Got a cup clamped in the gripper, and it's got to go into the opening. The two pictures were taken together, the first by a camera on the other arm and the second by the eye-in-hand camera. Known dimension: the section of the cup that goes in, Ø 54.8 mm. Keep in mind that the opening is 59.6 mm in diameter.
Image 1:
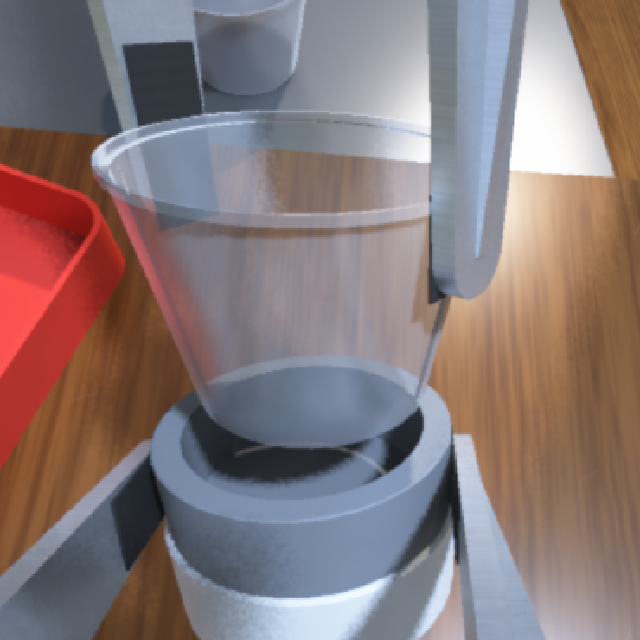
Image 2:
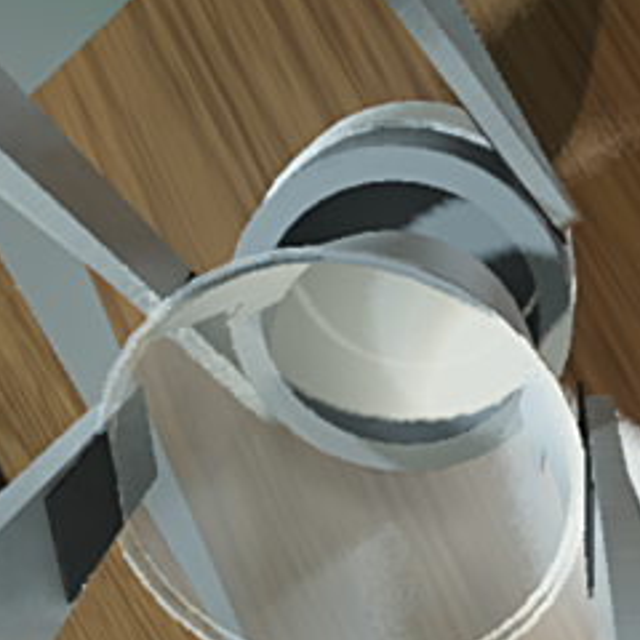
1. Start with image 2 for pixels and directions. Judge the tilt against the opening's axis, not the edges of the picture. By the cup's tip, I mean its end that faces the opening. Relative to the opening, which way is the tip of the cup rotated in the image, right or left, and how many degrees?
Right, 3 degrees

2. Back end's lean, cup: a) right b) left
b

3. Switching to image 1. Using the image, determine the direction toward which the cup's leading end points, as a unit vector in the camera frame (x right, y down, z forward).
[-0.05, 0.81, 0.58]

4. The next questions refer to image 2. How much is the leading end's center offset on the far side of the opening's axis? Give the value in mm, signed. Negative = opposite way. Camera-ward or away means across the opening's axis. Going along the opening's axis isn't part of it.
5

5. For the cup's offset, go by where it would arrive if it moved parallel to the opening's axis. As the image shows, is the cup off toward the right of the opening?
Yes

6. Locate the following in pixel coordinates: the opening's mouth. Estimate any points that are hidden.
(400, 319)

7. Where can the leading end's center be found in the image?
(398, 360)

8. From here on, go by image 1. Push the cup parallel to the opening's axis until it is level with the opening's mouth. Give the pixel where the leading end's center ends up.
(318, 412)

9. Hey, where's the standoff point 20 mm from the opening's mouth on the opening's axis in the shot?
(296, 351)

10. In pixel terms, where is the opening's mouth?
(305, 423)

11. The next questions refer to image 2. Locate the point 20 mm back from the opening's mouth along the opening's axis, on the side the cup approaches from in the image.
(388, 354)

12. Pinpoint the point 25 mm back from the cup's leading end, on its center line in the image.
(375, 411)

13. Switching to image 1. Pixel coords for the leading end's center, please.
(315, 381)

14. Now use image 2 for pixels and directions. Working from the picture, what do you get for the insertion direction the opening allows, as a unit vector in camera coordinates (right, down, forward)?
[0.00, -0.38, 0.93]

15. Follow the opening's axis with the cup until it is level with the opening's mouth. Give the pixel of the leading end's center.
(403, 343)

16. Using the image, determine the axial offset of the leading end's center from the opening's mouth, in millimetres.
9

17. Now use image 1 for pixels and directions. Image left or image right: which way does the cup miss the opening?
Image right

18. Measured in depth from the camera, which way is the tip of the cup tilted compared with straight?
Away from the camera

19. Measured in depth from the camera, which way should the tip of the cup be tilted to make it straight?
Toward the camera
